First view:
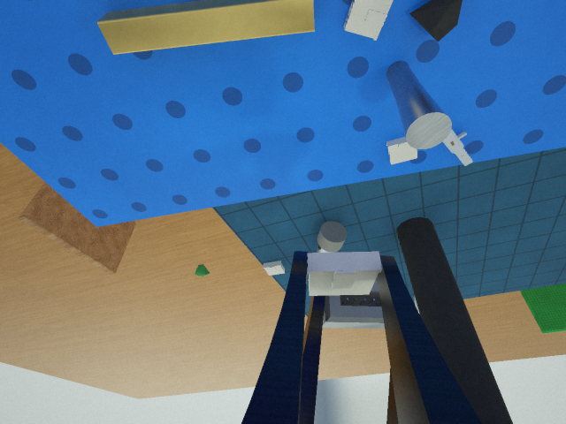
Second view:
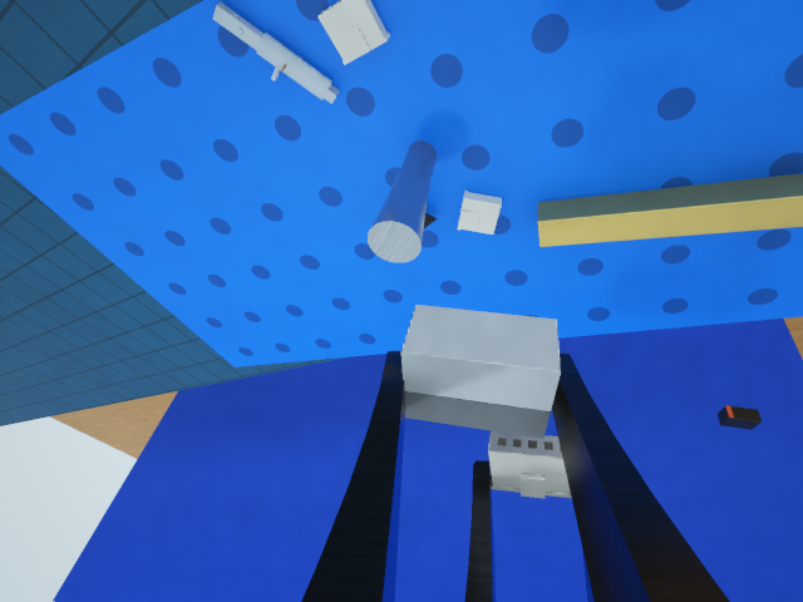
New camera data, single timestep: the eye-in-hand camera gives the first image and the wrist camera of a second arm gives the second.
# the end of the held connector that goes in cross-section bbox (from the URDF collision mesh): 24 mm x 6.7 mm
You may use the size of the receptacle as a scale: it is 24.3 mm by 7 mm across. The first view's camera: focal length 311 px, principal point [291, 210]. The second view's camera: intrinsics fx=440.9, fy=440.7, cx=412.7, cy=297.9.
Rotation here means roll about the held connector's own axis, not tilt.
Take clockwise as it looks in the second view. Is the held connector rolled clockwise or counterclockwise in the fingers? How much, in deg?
5° clockwise
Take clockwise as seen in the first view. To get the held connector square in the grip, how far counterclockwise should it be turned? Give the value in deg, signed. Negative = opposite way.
-5
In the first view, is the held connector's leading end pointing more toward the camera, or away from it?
away
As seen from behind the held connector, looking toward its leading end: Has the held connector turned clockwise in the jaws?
no
